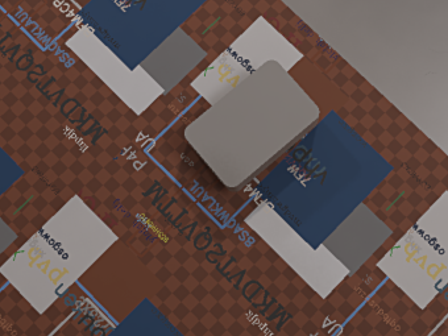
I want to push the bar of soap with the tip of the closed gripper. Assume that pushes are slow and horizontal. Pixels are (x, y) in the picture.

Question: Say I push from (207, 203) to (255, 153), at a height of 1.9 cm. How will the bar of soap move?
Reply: It slides, and turns counterclockwise by about 20° (seen from above).
